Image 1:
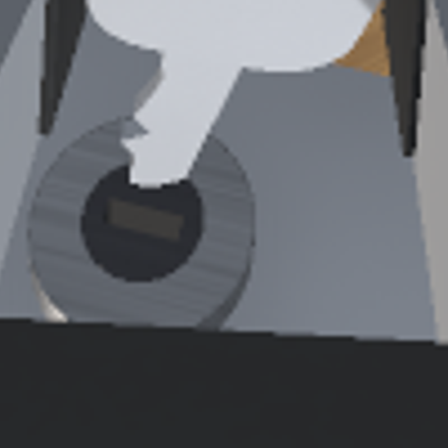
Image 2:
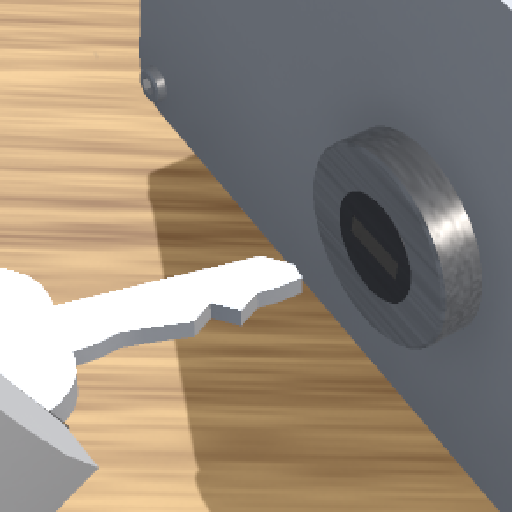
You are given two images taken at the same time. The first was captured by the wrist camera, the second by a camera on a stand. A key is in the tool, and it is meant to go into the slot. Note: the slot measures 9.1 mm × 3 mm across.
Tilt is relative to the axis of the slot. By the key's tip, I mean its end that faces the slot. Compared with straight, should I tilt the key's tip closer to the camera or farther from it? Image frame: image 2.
Farther from the camera.
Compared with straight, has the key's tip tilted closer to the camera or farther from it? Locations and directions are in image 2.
Closer to the camera.
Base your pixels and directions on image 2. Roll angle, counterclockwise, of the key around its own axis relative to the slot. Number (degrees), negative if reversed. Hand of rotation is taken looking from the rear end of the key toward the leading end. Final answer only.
+11
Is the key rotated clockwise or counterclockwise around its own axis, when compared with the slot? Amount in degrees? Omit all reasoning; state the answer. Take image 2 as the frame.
11° counterclockwise
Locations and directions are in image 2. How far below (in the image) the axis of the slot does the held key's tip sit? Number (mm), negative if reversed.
-0.5
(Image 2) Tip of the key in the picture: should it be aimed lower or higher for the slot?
higher
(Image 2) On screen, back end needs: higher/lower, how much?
Lower, 11°
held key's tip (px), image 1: (142, 175)
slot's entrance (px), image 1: (143, 219)
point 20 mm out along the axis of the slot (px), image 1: (143, 125)
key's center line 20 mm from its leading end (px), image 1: (185, 85)
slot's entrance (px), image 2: (374, 247)
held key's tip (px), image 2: (297, 278)
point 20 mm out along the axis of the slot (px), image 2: (233, 313)
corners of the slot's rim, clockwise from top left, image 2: (353, 214), (398, 263), (395, 280), (351, 231)
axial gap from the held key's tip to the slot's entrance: 11.1 mm
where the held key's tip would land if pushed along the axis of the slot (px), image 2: (374, 242)
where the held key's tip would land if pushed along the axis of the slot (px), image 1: (142, 225)
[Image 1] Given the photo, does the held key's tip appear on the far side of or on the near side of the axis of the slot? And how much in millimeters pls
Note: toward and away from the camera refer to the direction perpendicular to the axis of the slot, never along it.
0.7 mm to the near side
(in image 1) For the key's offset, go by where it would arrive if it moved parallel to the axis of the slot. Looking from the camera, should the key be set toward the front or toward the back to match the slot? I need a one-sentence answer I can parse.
It should be set toward the back.
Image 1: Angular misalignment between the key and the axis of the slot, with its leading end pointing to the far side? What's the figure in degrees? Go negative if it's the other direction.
+4
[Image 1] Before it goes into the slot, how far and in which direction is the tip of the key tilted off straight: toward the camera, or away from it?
4° away from the camera
